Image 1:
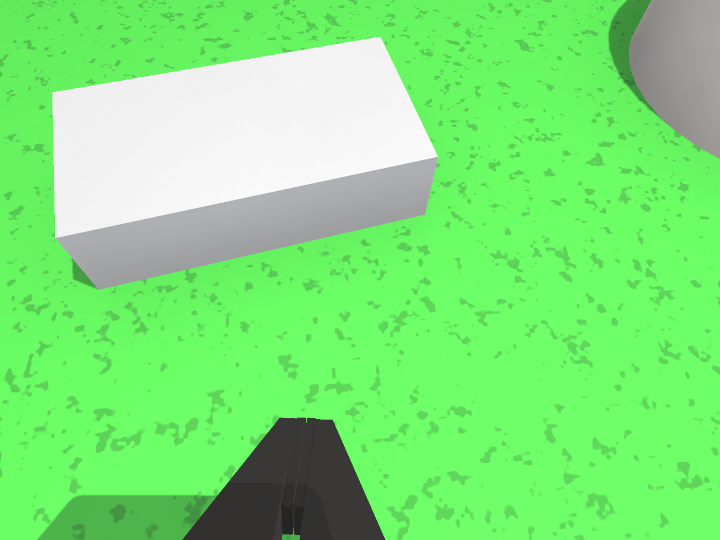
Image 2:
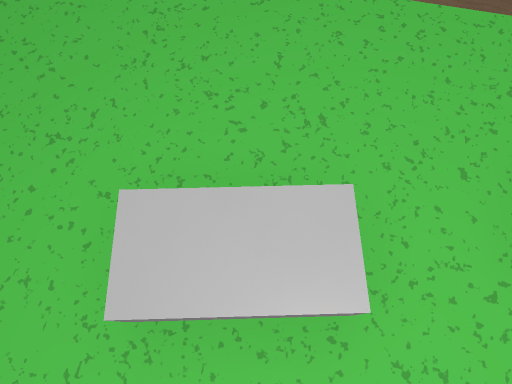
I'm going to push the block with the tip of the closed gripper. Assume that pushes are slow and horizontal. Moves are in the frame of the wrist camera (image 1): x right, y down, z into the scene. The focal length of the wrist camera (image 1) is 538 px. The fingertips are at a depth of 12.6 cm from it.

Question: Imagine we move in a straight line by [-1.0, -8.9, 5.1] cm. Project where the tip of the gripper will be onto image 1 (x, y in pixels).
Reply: [291, 113]

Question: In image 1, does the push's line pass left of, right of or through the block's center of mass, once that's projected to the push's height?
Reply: Right of it

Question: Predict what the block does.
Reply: It slides, and turns counterclockwise by about 30° (seen from above).
